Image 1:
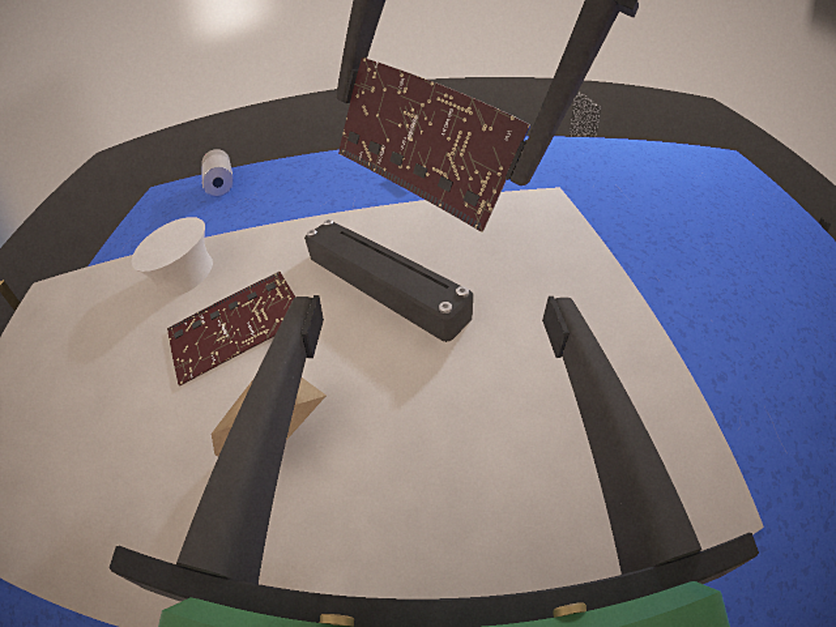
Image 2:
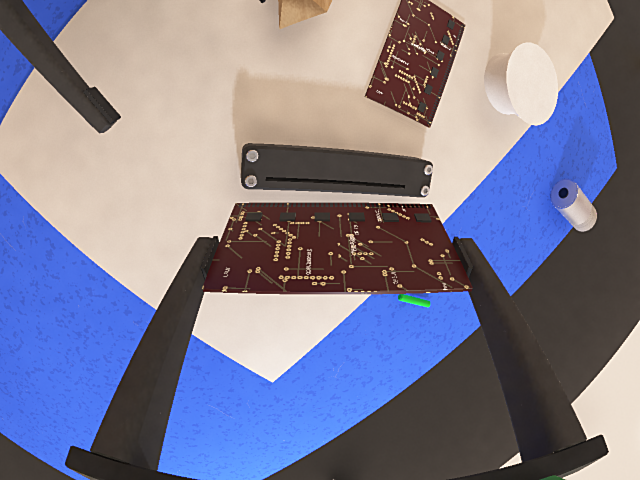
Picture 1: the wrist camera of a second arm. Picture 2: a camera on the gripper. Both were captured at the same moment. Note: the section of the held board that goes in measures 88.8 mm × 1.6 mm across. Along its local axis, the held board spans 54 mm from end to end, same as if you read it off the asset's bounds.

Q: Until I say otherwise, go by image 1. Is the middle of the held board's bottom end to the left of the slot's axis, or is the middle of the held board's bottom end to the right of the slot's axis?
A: right
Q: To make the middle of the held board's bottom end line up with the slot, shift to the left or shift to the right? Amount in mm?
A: left, 13.0 mm
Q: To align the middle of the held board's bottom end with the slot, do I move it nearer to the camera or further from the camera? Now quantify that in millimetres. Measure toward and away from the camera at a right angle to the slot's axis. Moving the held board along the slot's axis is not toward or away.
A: further, 13.9 mm
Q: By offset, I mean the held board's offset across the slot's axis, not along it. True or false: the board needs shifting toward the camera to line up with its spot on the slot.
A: False
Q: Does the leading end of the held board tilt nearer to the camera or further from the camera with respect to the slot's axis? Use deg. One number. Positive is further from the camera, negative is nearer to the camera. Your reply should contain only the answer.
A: -2
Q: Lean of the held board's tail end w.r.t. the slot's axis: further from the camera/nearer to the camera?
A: further
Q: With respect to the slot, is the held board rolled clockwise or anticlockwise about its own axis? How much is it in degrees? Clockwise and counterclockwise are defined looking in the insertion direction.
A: anticlockwise, 8 deg
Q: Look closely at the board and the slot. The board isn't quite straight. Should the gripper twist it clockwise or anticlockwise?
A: clockwise
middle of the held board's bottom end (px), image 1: (404, 188)
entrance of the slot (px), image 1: (388, 256)
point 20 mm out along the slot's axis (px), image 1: (384, 229)
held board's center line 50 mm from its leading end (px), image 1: (436, 92)
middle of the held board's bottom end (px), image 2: (335, 203)
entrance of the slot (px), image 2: (340, 182)
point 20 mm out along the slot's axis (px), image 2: (351, 189)
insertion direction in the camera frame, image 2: [-0.25, -0.36, 0.90]
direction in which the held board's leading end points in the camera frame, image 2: [0.01, -0.60, 0.80]
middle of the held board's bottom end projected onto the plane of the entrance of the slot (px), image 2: (309, 180)
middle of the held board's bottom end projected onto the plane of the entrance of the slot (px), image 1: (412, 268)
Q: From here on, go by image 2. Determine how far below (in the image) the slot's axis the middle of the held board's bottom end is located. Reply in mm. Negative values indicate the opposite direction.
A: -1.8
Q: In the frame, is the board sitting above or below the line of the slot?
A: Above
